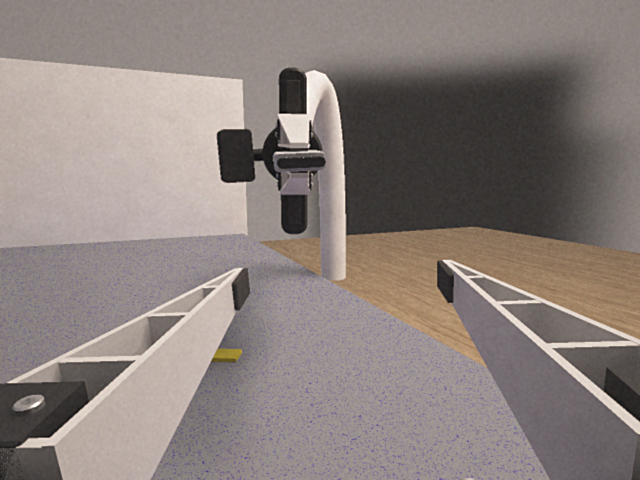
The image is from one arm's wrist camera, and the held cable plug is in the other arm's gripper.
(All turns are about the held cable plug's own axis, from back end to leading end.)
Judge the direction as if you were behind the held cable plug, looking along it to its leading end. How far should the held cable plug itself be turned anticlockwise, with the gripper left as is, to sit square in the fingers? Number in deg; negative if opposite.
3
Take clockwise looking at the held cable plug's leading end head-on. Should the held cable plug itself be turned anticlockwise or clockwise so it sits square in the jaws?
Clockwise
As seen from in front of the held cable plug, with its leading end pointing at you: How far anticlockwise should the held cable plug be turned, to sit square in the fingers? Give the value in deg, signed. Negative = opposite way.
-3
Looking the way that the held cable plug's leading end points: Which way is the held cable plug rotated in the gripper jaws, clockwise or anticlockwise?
Clockwise
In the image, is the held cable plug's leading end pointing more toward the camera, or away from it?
Toward
